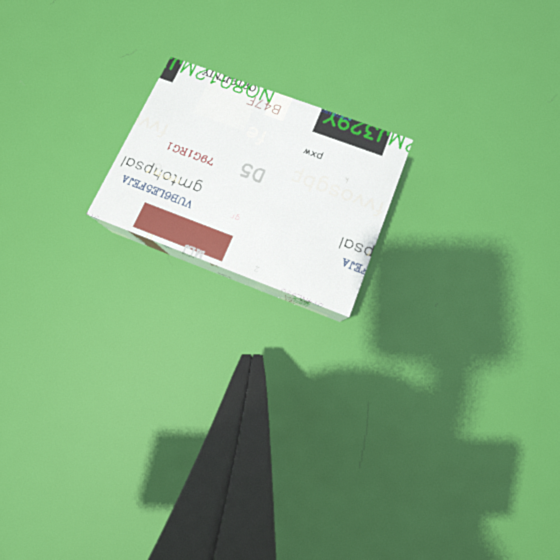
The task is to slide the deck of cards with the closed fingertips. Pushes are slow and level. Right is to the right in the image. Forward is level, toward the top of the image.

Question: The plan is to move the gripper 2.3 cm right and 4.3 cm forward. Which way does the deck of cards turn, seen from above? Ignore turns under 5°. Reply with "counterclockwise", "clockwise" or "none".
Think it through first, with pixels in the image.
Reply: The push goes from [252, 367] to [319, 244].
In the image, it goes mostly up.
The center of mass is at [254, 188]. Projected to the push's height, it's at [253, 182].
The push's line passes right of the center of mass.
Pushing up, right of the center of mass, turns it counterclockwise.
Answer: counterclockwise

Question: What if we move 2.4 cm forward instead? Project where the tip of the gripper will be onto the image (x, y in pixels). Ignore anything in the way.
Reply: [255, 296]

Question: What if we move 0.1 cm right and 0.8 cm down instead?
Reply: [256, 366]

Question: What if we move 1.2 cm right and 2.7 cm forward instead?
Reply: [287, 287]

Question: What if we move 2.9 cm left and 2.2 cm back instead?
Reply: [160, 437]
